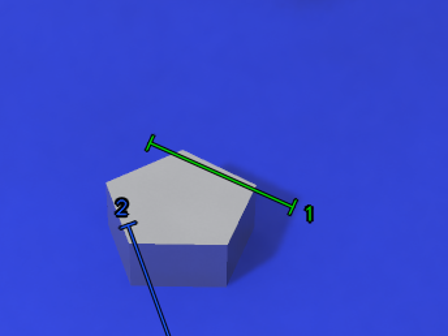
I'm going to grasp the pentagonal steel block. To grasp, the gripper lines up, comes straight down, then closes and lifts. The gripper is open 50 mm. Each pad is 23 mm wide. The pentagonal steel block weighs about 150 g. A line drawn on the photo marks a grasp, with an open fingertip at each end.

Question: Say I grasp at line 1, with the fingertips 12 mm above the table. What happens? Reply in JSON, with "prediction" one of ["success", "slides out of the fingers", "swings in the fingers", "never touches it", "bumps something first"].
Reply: {"prediction": "success"}
